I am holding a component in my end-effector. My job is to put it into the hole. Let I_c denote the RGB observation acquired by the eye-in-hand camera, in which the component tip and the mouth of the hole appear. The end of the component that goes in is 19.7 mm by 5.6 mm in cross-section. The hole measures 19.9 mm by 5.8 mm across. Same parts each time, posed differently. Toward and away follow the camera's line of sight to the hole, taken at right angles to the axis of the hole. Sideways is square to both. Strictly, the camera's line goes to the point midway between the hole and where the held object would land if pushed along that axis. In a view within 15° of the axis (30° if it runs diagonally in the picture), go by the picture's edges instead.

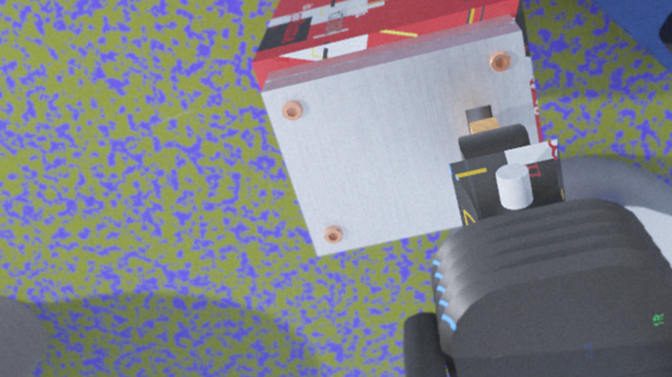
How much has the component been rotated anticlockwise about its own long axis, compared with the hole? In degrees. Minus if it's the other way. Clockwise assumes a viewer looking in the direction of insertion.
0
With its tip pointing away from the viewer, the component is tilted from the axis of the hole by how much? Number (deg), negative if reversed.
0
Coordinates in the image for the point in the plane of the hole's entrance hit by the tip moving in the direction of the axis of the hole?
[485, 146]
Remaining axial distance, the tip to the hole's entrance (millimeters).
2.4 mm

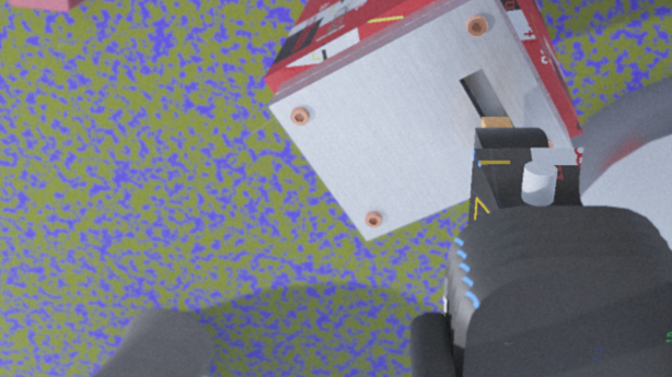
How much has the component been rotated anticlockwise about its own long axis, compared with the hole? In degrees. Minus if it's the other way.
-31
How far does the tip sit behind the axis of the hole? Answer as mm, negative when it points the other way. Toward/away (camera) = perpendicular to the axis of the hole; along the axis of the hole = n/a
6.3
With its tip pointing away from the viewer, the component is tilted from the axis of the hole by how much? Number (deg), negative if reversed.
3
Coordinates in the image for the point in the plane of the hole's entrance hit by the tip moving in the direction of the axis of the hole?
[487, 134]
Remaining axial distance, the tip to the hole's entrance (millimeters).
7.0 mm

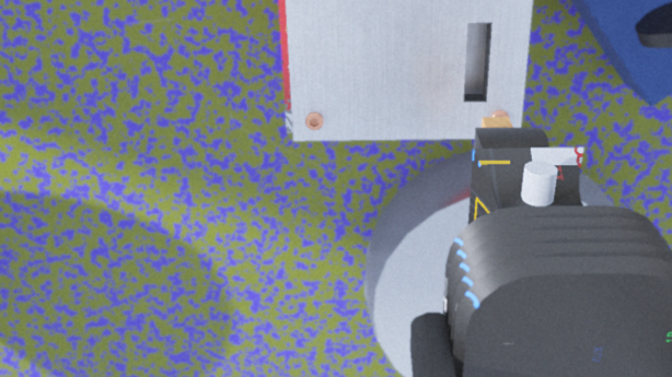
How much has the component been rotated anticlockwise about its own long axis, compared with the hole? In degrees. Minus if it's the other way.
0
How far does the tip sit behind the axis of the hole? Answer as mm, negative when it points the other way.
12.8
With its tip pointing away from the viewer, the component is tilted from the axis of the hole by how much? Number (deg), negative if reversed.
-2
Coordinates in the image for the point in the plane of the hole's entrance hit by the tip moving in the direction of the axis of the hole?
[475, 118]
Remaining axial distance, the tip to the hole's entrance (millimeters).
18.7 mm

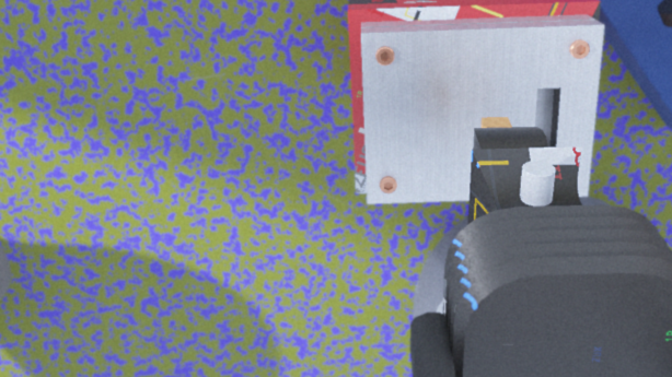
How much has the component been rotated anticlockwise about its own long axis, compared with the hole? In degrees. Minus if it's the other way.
-1
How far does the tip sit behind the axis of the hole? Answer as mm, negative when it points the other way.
-10.4
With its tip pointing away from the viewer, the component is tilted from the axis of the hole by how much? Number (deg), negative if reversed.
-4
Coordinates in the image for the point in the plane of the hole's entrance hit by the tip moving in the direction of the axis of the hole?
[476, 123]
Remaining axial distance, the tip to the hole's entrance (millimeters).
17.2 mm

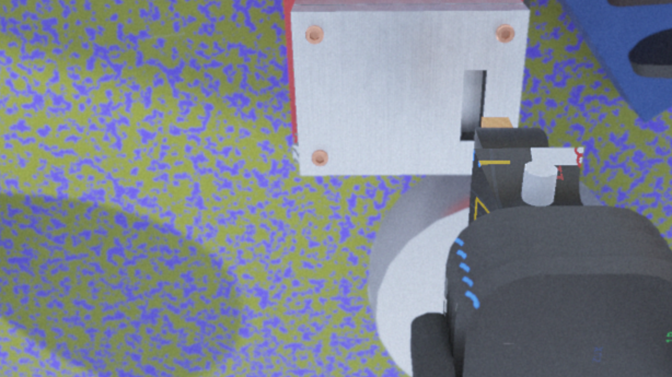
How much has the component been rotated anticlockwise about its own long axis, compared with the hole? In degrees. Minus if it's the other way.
0
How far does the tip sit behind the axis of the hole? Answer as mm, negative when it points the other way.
0.0
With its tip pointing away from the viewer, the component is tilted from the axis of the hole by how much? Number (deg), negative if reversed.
0
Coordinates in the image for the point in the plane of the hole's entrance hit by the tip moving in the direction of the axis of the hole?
[473, 106]
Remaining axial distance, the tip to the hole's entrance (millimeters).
24.1 mm

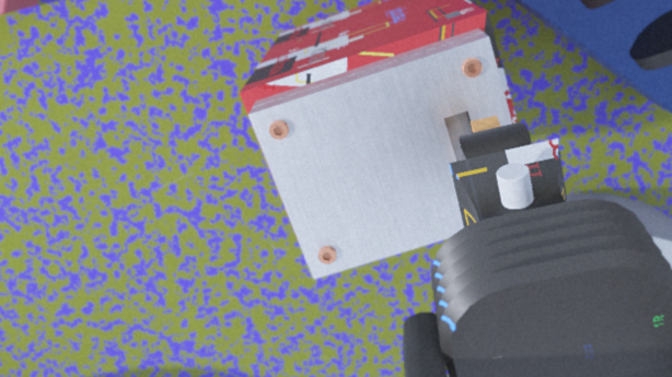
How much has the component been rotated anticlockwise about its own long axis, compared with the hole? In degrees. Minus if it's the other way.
-4
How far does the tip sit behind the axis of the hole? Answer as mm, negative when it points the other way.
-1.1
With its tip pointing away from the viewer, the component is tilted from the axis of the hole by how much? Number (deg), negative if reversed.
-7
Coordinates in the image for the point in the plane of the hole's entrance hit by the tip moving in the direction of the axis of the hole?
[482, 139]
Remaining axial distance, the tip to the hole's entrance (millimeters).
7.0 mm

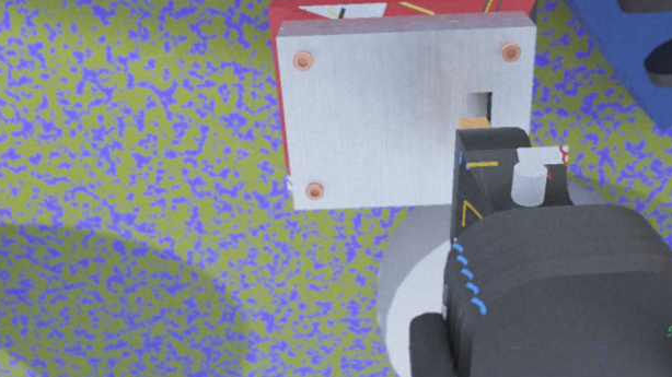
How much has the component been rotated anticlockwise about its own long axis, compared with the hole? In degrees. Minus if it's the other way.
-2
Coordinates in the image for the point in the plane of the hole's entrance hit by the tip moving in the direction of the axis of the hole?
[460, 132]
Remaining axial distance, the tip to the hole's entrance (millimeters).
9.4 mm
